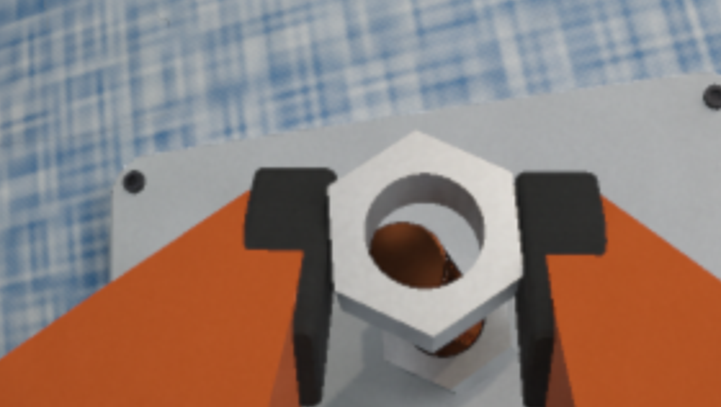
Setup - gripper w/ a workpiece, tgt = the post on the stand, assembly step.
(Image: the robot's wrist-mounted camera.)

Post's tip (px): (398, 266)
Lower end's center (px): (424, 256)
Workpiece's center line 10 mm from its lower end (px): (424, 231)
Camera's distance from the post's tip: 12.7 cm
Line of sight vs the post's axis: 18 degrees
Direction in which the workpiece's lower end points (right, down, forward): [-0.01, 0.30, 0.95]
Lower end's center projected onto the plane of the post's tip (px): (436, 271)
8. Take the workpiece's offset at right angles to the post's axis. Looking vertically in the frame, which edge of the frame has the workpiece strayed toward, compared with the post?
The bottom edge
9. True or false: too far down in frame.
True
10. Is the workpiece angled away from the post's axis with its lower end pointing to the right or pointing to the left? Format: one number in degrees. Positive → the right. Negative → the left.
-11
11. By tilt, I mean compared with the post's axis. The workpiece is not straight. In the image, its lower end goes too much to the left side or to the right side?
left
